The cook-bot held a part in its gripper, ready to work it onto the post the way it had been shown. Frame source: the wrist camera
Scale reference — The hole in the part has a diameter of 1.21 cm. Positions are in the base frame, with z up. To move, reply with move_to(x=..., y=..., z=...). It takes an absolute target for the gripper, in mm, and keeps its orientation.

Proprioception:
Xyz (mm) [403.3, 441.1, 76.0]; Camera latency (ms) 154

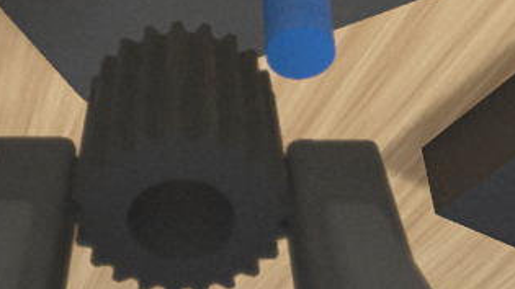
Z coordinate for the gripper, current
76.0 mm
